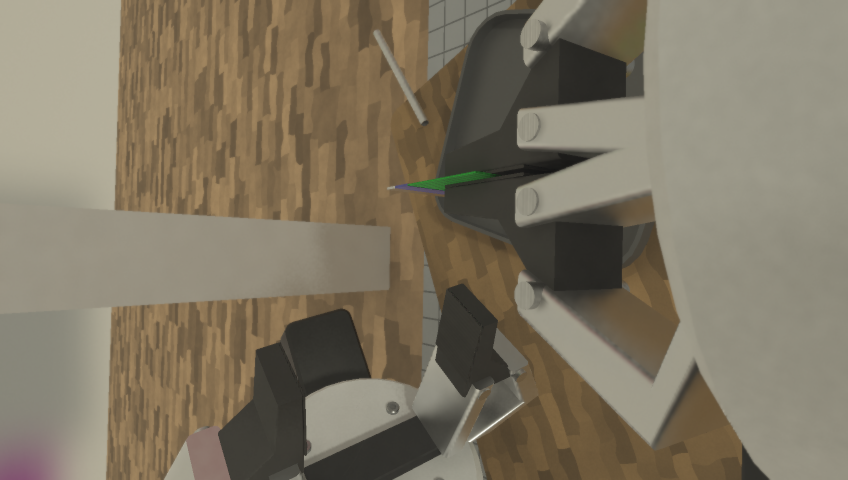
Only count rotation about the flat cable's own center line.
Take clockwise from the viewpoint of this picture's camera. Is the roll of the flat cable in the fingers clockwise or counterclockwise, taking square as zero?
clockwise
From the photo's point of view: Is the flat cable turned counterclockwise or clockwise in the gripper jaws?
clockwise
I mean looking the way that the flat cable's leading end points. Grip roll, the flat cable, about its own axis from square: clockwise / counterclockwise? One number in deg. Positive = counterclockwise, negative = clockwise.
-2
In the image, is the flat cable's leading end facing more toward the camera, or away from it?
away
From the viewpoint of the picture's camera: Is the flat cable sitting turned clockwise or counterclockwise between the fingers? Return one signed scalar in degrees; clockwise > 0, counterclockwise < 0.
2
